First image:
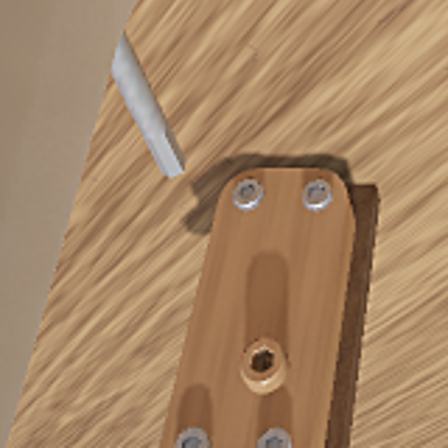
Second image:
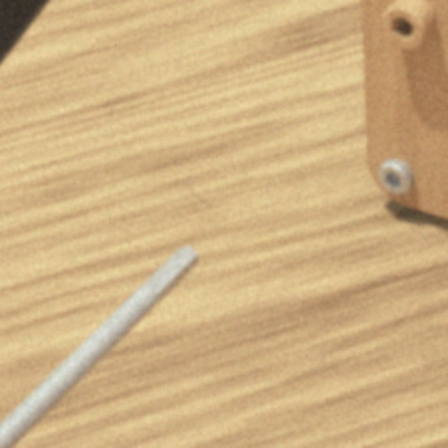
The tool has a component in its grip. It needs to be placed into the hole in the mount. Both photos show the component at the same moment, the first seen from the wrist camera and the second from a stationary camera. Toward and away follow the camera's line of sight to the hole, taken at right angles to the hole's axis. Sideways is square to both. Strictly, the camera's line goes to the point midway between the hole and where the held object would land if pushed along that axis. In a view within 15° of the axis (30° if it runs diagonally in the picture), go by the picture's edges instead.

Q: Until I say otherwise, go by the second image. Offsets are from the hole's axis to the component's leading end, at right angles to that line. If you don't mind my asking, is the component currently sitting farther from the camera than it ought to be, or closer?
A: farther
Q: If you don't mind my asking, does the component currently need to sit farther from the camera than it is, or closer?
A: closer
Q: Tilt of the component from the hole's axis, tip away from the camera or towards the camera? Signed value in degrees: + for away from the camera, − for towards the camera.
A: 0
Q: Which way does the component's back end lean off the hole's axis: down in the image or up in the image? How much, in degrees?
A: 0 degrees
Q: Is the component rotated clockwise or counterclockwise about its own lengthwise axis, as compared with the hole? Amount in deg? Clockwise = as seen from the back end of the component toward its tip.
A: Unclear from this view: probably between 8 degrees clockwise and 21 degrees counterclockwise. I'd look again from closer, or from another side.
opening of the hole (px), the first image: (262, 360)
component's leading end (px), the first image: (174, 167)
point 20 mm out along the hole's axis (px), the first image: (236, 309)
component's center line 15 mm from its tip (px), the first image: (143, 104)
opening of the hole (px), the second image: (402, 29)
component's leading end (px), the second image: (190, 255)
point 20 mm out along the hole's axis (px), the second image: (334, 95)
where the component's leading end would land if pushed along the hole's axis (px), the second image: (405, 42)
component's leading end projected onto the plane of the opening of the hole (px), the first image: (261, 345)
